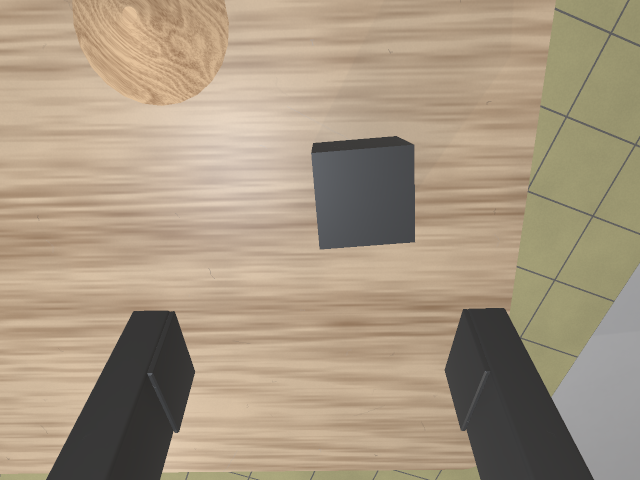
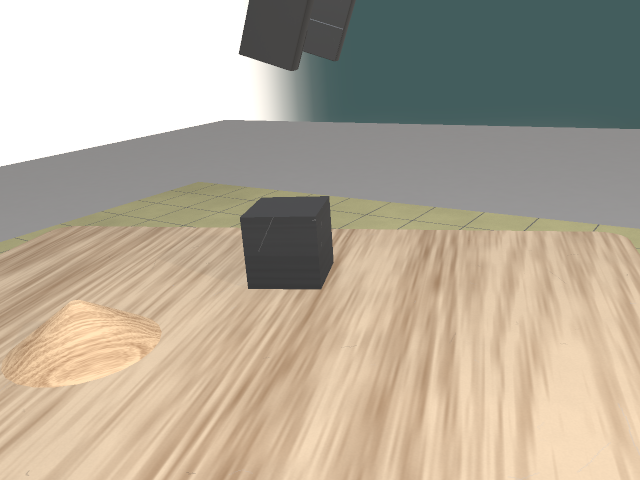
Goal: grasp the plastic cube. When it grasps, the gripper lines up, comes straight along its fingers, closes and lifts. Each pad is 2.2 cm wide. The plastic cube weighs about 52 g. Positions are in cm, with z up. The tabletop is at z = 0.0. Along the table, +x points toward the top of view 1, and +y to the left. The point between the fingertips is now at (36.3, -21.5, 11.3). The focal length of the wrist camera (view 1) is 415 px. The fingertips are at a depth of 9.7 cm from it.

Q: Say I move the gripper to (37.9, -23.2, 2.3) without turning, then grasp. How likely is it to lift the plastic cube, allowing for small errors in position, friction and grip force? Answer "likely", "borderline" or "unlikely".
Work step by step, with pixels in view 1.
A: Open fingertips: (287, 193) and (433, 191)
Their height above the table: 2.3 cm
Way in: clear.
The fingers overlap it by 2.0 cm from their tips.
Width at the pads: 4.0 cm
Once gripped, the pads press on it head-on.
Weight: about 52 g
Center of mass: (360, 189)
The pads can hold that.
Answer: likely

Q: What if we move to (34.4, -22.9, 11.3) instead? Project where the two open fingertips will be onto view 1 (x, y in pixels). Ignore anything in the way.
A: (250, 410) and (501, 408)

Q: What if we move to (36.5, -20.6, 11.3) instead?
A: (146, 336) and (414, 334)
